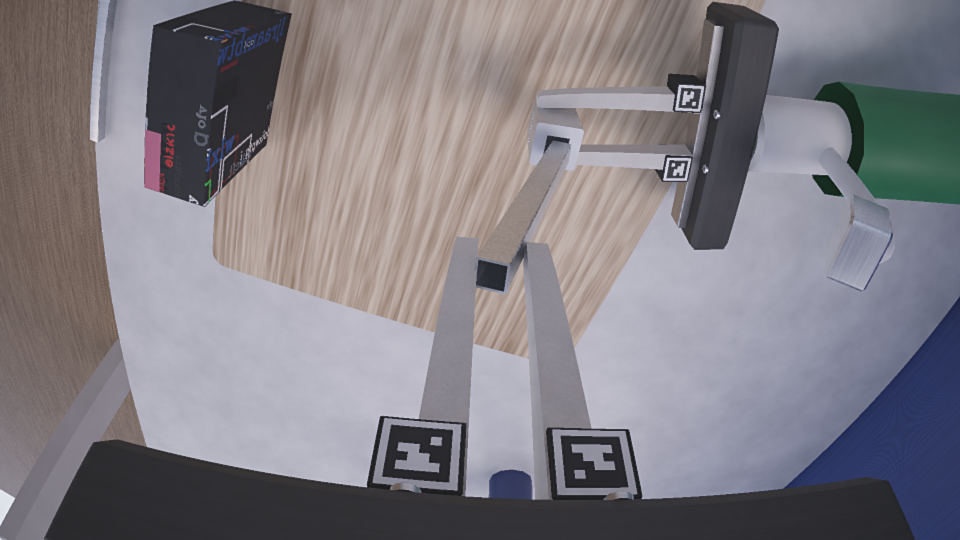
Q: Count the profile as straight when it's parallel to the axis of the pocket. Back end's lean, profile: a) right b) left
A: b
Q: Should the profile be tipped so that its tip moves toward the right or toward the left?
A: Its tip should move toward the left.
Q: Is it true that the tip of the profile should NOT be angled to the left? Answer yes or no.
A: no
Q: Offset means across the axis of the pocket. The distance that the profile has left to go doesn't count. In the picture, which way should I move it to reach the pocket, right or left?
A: left
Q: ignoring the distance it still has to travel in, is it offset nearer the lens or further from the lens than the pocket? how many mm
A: further from the lens, 1.3 mm
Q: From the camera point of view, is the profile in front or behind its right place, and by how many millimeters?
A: Behind, 1.3 mm
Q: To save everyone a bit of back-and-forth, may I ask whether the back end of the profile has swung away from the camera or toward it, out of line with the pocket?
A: Toward
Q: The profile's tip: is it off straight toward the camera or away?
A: Away, by 13.3°.
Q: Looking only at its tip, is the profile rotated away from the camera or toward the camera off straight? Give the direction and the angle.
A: Away from the camera, 13.3°
